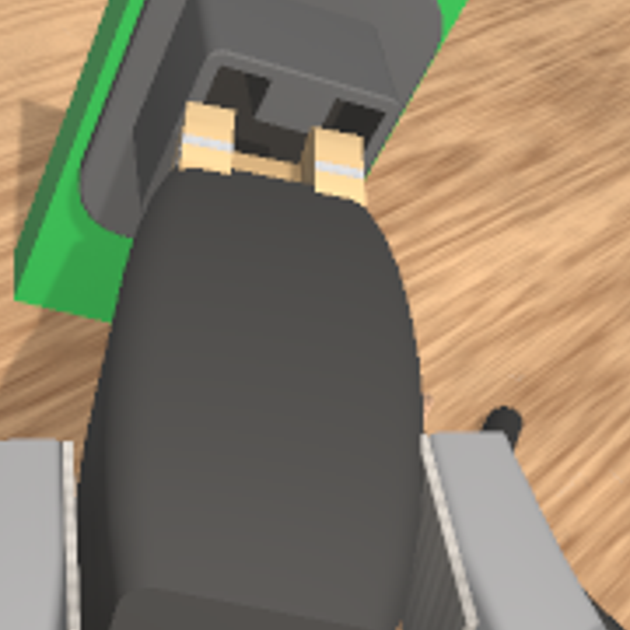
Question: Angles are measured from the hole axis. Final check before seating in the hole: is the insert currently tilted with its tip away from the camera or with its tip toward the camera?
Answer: It is tilted with its tip 5° away from the camera.
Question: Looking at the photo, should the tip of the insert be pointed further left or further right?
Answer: It should be pointed further left.
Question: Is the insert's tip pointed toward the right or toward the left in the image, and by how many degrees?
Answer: Toward the right, 7°
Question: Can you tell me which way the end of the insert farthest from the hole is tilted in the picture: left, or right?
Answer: Left
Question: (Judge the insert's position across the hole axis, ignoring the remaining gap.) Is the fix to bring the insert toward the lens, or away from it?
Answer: Away from the lens, 1.3 mm.
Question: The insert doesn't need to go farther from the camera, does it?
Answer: Yes, it does.
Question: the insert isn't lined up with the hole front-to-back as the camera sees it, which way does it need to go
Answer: back, away from the camera
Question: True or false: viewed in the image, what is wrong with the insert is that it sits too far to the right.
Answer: False
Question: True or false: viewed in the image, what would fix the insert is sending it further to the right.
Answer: True
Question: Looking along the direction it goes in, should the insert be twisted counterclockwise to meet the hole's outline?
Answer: No.
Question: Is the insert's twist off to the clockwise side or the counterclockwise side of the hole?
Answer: counterclockwise
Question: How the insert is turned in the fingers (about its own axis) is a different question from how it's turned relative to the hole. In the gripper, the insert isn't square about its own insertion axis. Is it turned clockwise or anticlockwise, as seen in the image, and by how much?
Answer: clockwise, 9°
